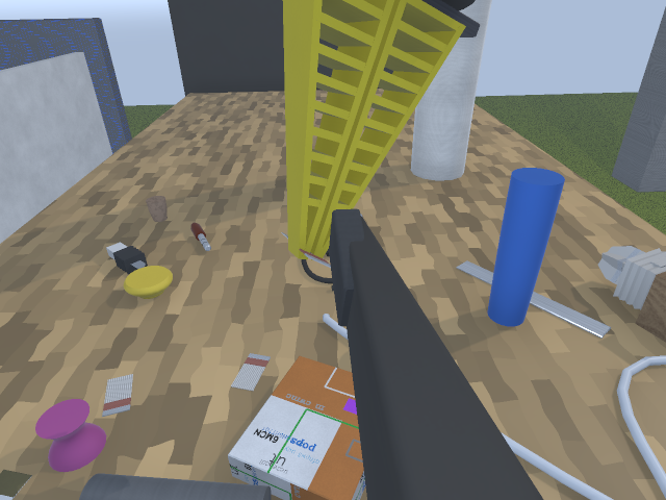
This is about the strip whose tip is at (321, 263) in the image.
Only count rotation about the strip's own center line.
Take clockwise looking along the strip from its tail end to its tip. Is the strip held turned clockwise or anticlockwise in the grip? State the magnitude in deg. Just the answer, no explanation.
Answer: Anticlockwise, 16°
